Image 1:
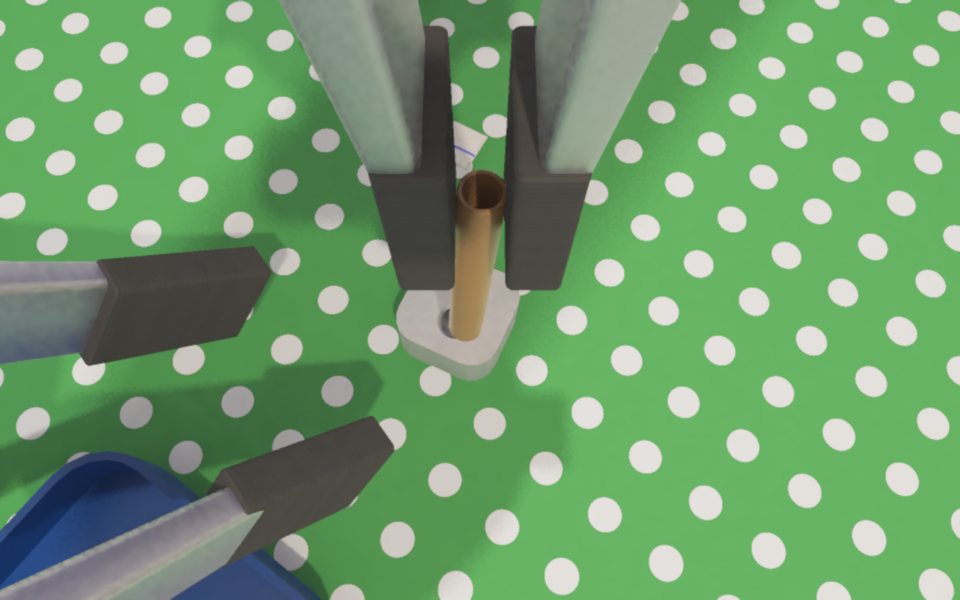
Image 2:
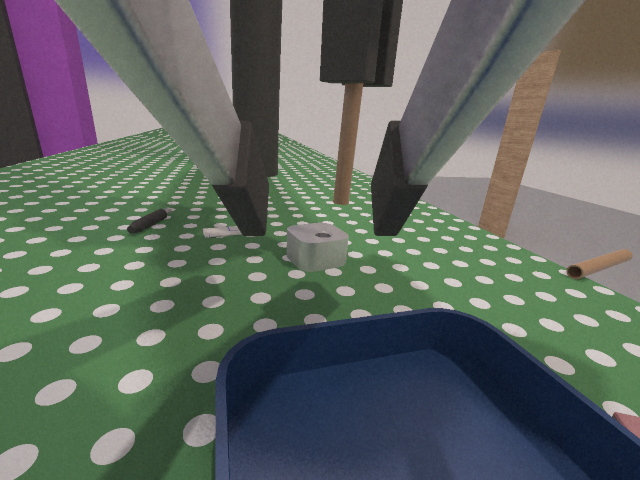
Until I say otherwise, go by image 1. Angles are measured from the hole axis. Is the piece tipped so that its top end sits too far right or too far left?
right

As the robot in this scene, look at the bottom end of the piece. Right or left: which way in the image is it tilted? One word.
left

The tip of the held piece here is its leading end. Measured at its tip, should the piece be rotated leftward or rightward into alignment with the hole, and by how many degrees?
Rightward, 2°

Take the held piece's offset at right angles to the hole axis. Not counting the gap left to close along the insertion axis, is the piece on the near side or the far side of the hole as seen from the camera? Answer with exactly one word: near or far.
near

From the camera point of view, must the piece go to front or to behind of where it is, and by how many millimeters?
To behind, 8.9 mm

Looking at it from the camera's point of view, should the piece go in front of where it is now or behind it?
behind

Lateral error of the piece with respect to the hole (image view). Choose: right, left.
Right

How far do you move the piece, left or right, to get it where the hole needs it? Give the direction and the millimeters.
2.8 mm left
